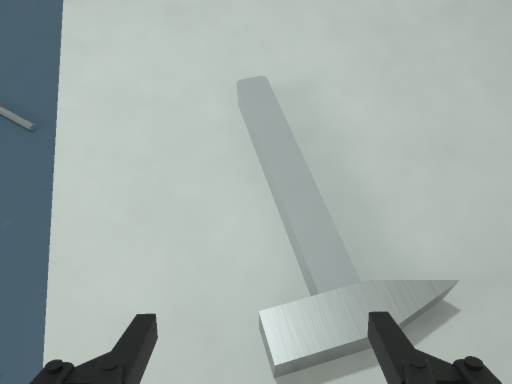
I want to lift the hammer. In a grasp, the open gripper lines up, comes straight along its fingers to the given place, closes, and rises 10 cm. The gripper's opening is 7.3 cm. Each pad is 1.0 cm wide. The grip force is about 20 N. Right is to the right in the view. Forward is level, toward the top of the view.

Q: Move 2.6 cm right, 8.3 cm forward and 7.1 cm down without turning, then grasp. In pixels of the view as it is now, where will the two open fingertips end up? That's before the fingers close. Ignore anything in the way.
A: [244, 226] and [367, 224]

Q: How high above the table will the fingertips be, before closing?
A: 1.1 cm

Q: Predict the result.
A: It swings in the fingers, since they grip too far from its center of mass.
